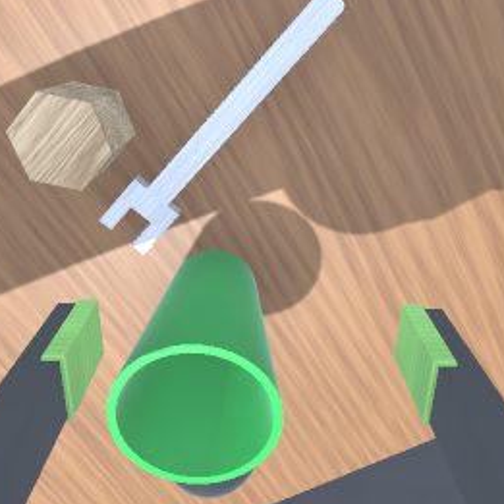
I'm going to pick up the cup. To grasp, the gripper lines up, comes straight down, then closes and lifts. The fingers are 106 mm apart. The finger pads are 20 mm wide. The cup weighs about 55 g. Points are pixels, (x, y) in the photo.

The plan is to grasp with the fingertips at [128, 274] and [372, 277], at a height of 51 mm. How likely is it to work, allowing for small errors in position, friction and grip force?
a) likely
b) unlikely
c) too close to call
b
